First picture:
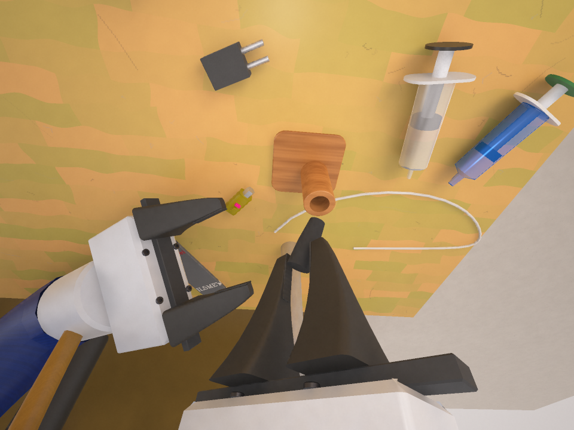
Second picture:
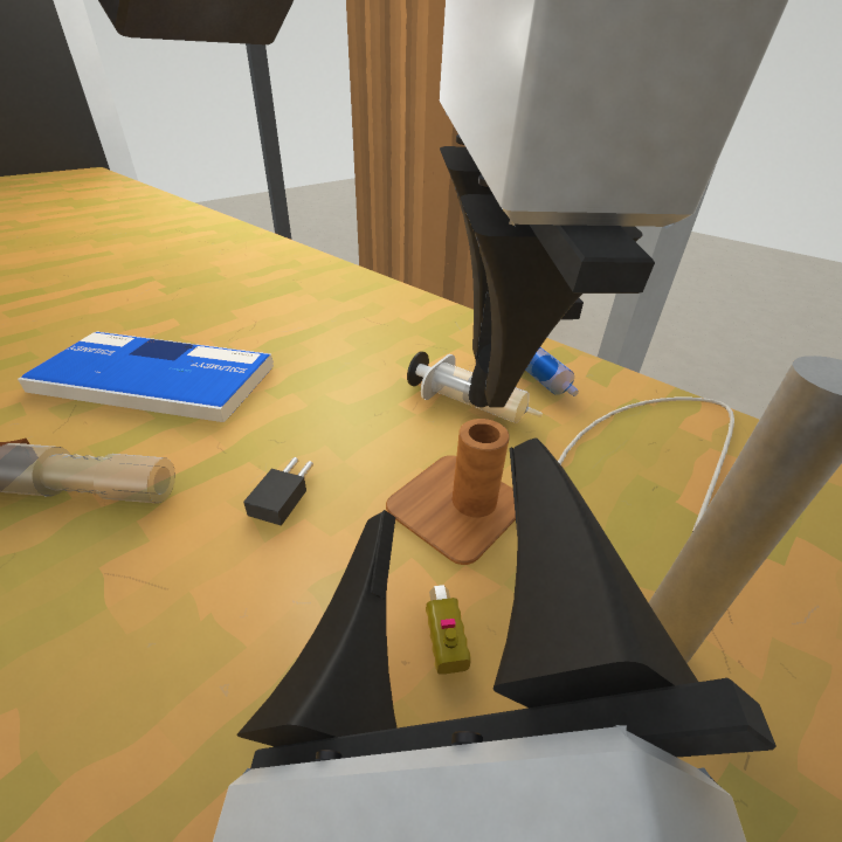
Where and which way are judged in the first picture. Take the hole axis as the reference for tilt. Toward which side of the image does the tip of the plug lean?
Right

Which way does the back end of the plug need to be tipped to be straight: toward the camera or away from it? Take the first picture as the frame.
The back end needs to be tipped toward the camera.

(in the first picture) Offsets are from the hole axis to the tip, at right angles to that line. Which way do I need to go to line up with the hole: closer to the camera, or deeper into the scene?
Deeper into the scene.

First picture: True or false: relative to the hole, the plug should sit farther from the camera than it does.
True

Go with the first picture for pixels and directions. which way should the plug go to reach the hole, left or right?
right

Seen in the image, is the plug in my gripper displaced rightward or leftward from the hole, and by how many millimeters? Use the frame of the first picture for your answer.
Leftward, 3.1 mm
